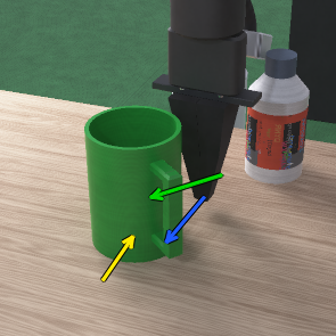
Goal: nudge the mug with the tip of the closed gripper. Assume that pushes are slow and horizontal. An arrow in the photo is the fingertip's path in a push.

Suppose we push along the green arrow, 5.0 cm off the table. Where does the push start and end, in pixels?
From [221, 175] to [151, 197]

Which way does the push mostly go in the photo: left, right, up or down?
left

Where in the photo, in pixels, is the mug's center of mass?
[138, 193]

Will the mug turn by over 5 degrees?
Yes.
